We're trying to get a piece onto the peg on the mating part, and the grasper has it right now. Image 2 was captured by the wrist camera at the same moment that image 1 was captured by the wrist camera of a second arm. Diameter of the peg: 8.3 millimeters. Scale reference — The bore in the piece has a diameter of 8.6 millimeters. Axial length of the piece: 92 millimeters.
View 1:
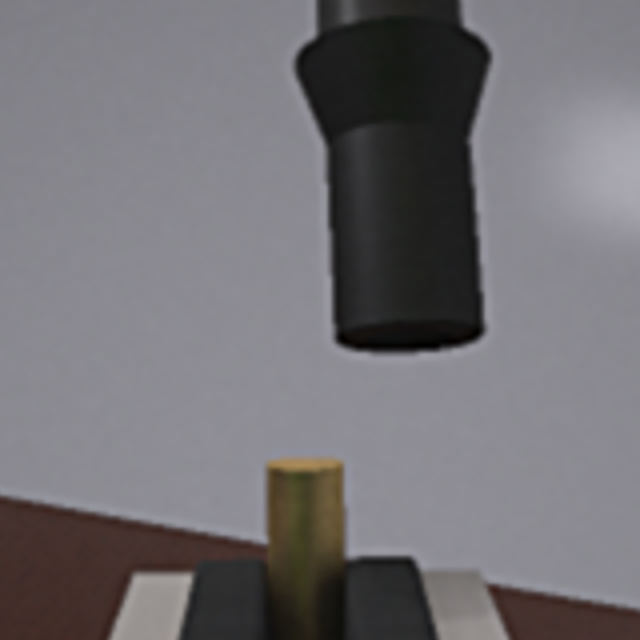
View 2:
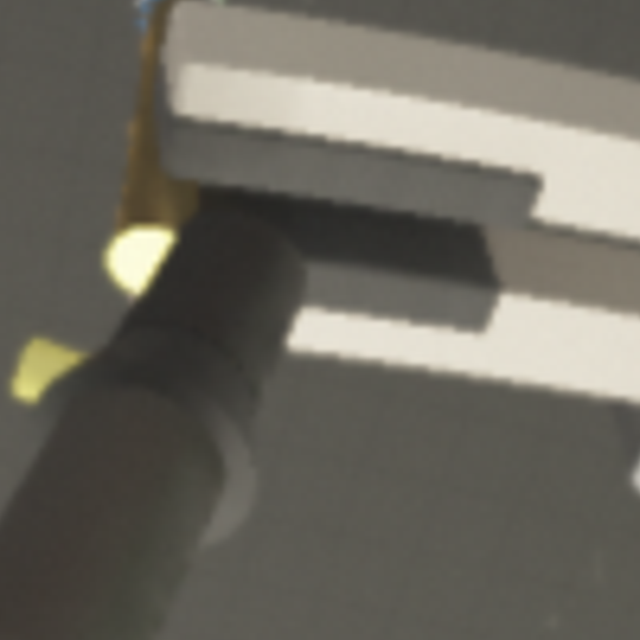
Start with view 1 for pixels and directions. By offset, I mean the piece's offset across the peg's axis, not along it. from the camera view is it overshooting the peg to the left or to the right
to the right
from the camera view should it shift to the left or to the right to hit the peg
to the left
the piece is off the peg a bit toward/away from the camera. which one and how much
toward, 7.2 mm
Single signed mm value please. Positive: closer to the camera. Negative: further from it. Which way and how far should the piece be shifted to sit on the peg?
-7.2
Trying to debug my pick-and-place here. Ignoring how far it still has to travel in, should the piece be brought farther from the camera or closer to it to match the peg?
Farther
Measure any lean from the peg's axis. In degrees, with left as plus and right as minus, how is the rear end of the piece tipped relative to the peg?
+2°
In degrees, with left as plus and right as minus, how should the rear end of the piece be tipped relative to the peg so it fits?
-2°
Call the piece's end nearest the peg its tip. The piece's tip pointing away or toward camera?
toward
